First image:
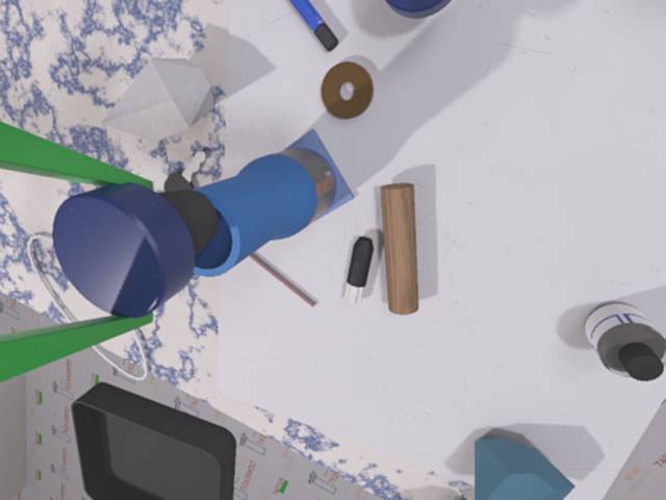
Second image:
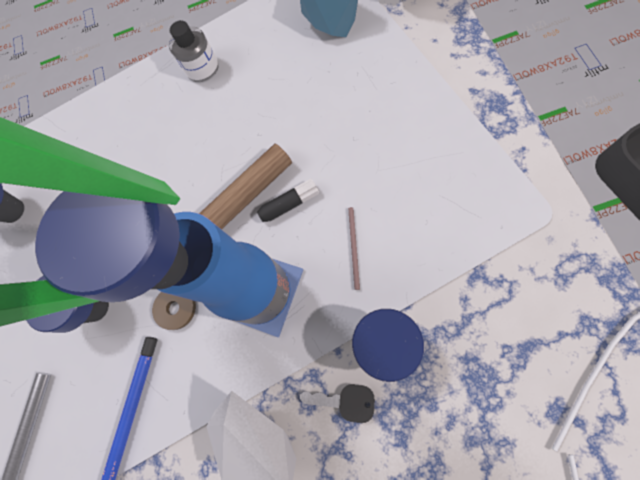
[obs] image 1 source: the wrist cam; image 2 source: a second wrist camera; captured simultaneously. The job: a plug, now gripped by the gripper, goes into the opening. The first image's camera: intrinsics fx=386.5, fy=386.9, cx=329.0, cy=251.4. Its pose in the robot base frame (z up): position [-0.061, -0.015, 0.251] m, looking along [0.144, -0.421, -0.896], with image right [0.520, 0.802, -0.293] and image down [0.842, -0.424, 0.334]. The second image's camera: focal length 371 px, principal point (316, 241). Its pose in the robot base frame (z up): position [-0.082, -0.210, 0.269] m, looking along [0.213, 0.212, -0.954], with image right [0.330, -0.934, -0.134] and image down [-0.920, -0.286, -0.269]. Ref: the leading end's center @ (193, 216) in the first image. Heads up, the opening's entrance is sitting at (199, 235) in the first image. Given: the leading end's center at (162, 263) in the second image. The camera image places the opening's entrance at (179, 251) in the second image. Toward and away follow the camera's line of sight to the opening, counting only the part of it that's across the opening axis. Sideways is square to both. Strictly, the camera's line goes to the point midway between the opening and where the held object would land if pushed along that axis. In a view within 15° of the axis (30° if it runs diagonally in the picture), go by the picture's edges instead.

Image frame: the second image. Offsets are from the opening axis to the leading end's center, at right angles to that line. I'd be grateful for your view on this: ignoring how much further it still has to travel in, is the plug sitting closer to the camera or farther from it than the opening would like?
farther
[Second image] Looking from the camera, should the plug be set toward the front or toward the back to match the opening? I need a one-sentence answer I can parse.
It should be set toward the front.
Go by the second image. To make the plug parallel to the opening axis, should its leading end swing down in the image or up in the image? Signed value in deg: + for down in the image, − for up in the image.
-2
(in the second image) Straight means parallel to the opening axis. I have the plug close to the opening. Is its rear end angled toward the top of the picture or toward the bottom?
Top
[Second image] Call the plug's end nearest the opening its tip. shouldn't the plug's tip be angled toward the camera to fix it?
yes
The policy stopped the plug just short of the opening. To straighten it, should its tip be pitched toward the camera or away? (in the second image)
Its tip should be pitched toward the camera.
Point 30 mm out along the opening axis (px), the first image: (147, 261)
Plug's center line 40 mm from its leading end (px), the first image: (115, 255)
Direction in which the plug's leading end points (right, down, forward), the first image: [0.30, -0.38, 0.88]
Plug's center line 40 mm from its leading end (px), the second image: (102, 233)
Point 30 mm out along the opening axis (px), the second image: (139, 231)
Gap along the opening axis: 1.8 mm
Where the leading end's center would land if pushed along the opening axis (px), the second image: (165, 264)
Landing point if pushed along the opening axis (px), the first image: (196, 215)
